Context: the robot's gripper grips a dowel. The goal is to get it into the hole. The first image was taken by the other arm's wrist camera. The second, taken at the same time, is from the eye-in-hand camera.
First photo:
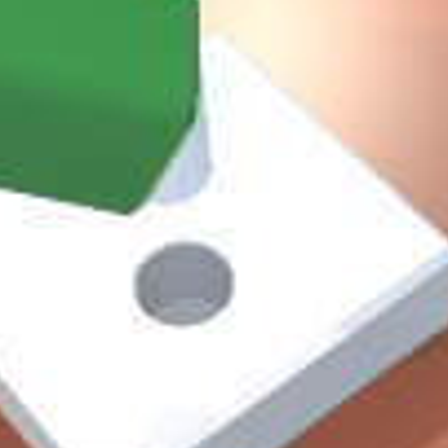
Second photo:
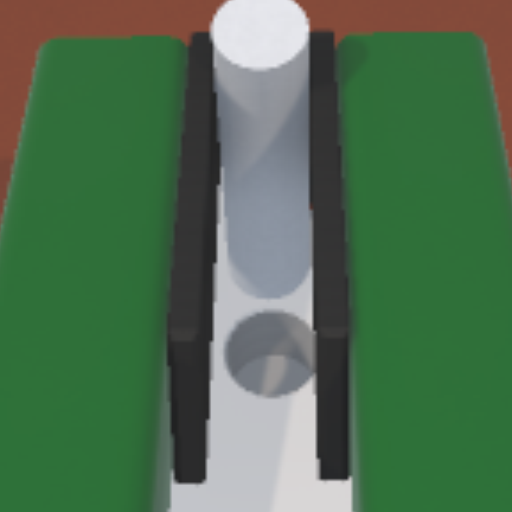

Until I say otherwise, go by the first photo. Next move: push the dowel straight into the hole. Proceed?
Yes. It's lined up and straight, so guide it straight in.
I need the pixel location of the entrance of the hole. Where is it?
(183, 283)
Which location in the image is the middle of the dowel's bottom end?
(167, 169)
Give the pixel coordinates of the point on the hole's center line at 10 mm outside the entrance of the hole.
(175, 221)
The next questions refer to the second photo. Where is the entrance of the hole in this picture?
(272, 351)
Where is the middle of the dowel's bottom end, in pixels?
(268, 262)
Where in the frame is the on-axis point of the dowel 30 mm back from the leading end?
(261, 73)
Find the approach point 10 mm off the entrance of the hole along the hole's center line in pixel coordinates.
(270, 302)
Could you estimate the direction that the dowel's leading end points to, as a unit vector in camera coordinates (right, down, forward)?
[0.00, 0.63, 0.77]
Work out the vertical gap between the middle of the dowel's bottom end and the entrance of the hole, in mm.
17.5 mm
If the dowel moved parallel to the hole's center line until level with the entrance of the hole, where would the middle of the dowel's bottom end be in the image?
(271, 352)
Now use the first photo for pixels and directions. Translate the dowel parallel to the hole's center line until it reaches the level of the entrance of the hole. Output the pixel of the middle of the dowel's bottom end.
(183, 282)
